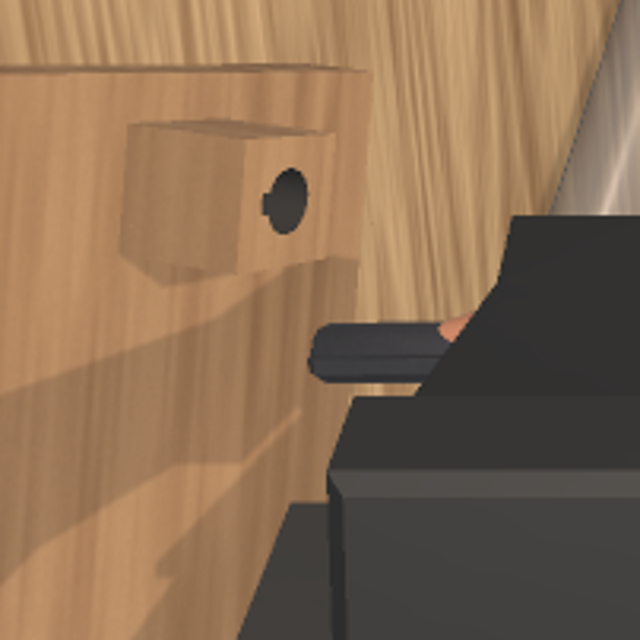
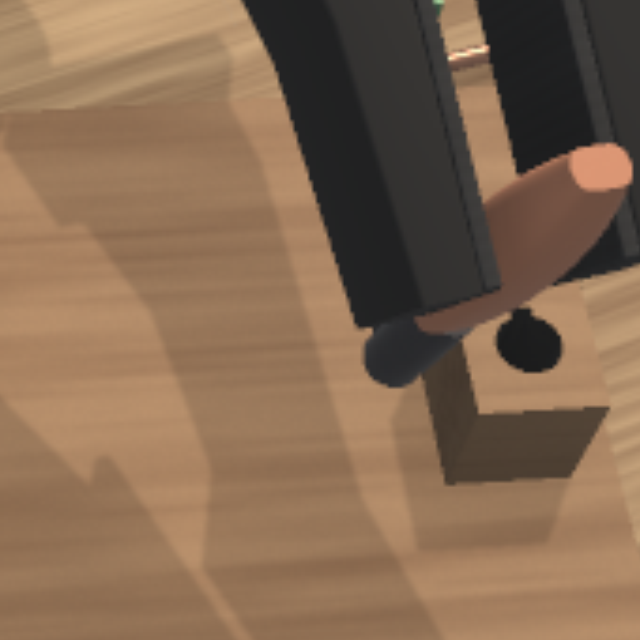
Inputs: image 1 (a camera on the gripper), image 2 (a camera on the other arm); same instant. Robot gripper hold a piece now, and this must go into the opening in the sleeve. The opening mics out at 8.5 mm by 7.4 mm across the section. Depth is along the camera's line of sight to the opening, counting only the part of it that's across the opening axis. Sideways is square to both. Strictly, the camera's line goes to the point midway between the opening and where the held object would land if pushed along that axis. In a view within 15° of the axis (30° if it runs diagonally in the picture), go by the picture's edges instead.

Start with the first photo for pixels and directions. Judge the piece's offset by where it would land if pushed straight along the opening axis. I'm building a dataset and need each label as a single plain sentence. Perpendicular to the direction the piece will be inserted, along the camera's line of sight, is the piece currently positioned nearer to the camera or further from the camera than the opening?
It is positioned further from the camera.
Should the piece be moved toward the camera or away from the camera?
toward the camera
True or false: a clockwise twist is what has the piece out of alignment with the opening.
False
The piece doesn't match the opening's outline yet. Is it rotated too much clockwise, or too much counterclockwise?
It's rotated too much counterclockwise.
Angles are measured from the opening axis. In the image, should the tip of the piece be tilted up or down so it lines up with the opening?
up
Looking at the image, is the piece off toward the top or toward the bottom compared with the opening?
It's off toward the bottom of the image.
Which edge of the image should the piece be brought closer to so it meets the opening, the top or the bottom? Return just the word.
top
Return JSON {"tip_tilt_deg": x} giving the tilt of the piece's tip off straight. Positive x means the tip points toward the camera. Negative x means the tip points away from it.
{"tip_tilt_deg": 9.5}
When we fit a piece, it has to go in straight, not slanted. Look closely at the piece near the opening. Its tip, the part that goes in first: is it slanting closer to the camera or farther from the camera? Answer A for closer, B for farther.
A
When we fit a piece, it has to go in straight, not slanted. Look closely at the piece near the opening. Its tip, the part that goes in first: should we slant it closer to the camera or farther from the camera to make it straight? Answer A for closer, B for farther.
B
